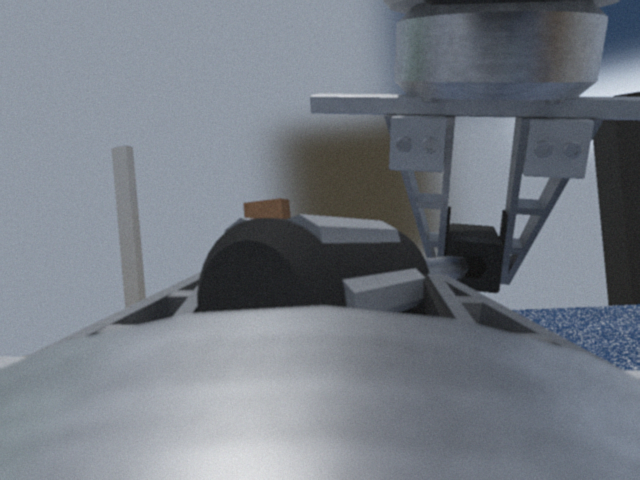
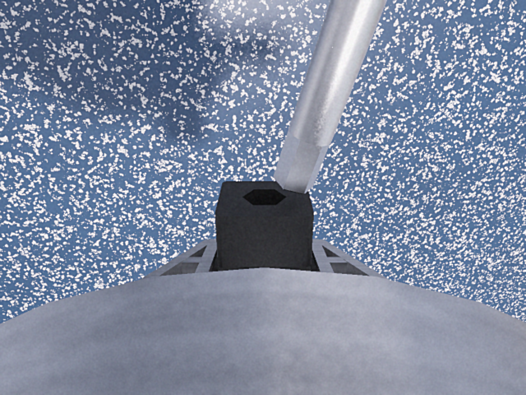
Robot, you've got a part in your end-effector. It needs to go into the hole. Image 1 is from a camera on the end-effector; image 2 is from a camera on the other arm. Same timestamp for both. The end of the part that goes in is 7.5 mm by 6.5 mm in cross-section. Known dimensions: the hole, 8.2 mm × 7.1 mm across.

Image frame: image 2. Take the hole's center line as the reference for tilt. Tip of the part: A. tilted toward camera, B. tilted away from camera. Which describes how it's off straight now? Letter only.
B
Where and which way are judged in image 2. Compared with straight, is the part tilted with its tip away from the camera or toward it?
It's tilted with its tip away from the camera.
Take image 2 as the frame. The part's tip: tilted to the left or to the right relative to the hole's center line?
Left
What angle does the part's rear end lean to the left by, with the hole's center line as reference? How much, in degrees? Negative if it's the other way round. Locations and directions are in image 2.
-15
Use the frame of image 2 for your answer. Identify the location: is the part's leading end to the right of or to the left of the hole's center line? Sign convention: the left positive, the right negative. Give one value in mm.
-5.1
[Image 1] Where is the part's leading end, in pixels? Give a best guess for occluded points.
(457, 267)
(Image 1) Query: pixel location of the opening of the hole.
(473, 267)
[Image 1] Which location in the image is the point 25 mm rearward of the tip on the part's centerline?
(433, 271)
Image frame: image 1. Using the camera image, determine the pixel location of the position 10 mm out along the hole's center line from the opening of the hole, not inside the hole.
(475, 274)
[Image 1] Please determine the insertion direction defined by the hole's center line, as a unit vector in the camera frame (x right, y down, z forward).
[0.25, -0.18, 0.95]
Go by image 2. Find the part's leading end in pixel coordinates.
(292, 184)
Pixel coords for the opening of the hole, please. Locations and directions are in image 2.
(264, 196)
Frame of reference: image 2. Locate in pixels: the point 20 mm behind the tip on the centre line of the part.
(330, 77)
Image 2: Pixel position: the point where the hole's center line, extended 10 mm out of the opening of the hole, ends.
(264, 144)
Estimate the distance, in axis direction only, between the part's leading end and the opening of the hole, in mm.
2.6
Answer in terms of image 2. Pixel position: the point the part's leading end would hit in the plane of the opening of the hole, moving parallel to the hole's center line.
(291, 197)
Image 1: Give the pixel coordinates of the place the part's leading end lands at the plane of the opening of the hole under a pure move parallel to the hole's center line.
(457, 265)
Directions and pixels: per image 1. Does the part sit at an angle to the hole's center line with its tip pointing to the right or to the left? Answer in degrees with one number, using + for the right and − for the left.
15
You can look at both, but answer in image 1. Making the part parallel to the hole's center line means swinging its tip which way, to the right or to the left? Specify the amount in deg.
15° left
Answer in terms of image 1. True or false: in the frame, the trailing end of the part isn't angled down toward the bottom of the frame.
True
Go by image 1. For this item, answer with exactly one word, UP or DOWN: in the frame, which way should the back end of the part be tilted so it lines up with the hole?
DOWN
